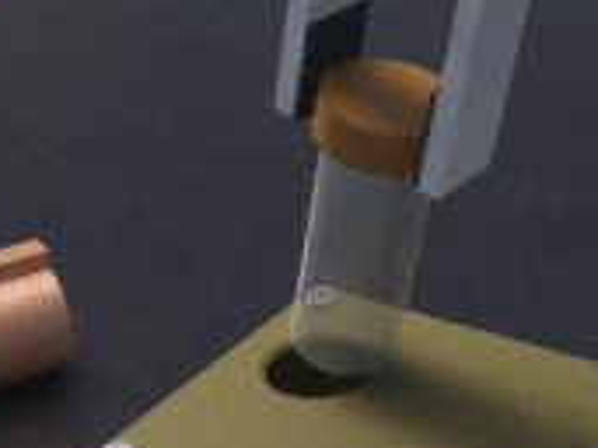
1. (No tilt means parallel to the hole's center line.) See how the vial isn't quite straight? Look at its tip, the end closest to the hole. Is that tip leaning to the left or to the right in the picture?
Left

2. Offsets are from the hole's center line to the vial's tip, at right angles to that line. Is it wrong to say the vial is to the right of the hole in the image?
No

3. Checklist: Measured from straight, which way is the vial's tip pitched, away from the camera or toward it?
The tip is pitched 11° away from the camera.

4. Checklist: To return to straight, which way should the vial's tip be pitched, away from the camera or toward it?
The tip should be pitched 11° toward the camera.
